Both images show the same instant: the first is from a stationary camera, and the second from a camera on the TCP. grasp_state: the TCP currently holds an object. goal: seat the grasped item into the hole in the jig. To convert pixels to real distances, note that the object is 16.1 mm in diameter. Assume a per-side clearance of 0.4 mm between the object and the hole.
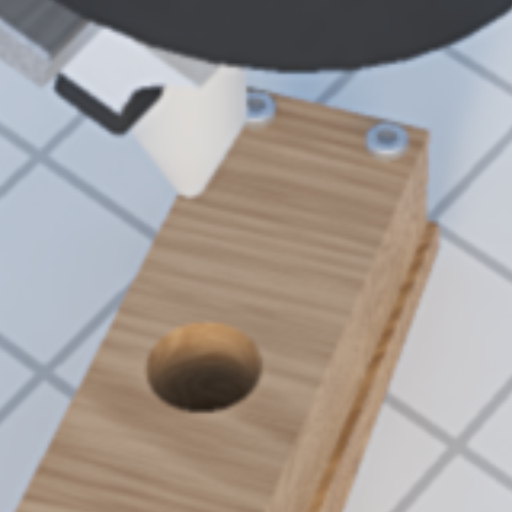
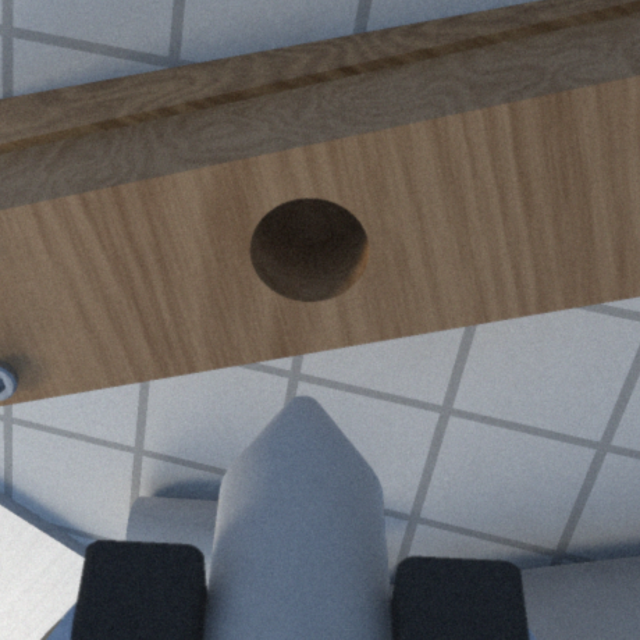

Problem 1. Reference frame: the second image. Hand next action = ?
Shift the object 1.1 mm away from the camera. Then slide it straight in.

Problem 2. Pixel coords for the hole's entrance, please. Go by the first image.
[204, 367]

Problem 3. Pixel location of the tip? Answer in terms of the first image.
[189, 185]

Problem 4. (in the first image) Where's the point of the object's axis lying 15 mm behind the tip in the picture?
[186, 108]

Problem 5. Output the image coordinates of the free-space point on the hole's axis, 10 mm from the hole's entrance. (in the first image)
[202, 322]

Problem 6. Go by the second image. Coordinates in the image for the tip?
[303, 410]

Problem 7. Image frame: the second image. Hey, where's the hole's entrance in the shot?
[309, 251]

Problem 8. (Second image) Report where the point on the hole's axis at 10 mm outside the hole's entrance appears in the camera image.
[308, 287]

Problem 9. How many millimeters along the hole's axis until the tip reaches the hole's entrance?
38.4 mm

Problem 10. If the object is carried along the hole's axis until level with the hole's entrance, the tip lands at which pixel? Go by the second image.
[307, 244]

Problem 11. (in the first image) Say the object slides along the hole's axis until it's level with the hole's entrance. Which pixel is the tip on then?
[196, 365]
